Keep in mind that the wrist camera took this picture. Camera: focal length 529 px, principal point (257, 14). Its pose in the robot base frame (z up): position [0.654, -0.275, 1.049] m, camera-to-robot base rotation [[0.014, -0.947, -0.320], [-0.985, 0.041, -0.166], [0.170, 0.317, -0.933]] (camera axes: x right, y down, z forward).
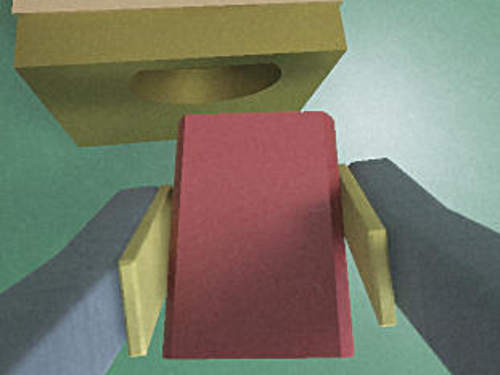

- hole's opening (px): (206, 82)
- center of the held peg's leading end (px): (256, 128)
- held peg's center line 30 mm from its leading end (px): (258, 296)
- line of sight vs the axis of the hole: 72 deg
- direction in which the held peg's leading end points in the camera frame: [-0.01, -0.87, 0.50]
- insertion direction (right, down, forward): [-0.11, -0.90, 0.42]
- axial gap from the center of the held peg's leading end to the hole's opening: 11.9 mm
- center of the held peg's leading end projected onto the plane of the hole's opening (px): (250, 72)
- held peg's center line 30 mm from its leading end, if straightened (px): (274, 295)

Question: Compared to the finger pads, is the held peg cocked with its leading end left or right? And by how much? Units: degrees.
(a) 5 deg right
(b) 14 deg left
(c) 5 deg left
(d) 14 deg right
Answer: a

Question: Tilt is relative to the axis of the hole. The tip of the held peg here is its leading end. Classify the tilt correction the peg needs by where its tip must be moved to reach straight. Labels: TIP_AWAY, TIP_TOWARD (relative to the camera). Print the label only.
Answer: TIP_TOWARD

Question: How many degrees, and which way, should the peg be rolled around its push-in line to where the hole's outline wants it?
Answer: 11° clockwise.

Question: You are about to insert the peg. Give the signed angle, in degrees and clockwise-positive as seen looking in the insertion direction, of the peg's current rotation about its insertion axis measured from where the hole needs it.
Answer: -11°

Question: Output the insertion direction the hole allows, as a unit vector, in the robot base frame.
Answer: [0.72, 0.00, -0.70]

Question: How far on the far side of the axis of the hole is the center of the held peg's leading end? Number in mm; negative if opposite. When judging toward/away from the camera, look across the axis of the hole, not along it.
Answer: -3.9

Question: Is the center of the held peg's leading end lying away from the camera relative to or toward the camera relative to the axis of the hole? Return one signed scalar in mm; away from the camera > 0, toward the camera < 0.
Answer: -3.9

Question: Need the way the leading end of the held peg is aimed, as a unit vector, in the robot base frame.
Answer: [0.66, -0.11, -0.74]
